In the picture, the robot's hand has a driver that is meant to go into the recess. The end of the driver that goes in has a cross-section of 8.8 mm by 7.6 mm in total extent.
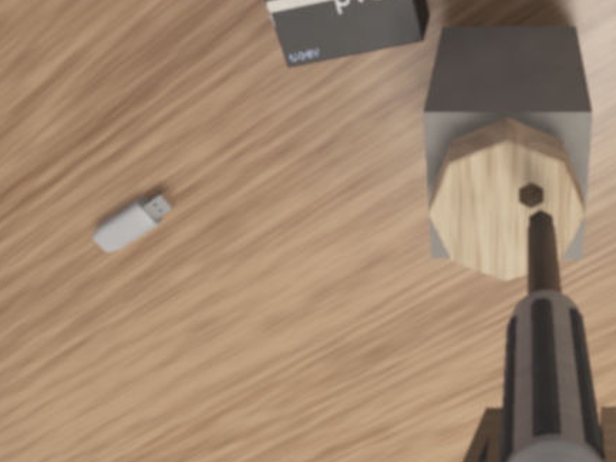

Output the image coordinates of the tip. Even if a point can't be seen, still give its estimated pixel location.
x=540, y=222
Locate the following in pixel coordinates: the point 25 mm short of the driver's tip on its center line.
x=541, y=247
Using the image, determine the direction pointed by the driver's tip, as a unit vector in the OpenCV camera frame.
[0.06, -0.44, 0.90]
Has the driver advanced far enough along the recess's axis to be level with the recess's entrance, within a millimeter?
no
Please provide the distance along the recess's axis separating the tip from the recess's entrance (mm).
9.0
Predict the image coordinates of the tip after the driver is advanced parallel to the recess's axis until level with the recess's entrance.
x=540, y=209
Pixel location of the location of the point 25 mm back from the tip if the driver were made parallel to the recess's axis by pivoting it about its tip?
x=542, y=263
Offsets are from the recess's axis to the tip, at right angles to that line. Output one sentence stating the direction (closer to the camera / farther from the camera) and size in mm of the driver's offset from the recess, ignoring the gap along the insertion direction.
The driver is 5.0 mm farther from the camera.
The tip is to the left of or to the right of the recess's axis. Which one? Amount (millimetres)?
2.6 mm right
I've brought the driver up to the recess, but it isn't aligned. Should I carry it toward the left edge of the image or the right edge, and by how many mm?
The left edge, 2.6 mm
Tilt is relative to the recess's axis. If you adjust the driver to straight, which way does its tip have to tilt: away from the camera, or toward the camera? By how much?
Toward the camera, 12.2 degrees
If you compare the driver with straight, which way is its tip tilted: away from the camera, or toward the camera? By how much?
Away from the camera, 12.2 degrees
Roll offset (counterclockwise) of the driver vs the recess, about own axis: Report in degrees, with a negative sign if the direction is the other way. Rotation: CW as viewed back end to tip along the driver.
2.5
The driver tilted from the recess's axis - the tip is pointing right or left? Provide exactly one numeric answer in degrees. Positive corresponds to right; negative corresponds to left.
0.1
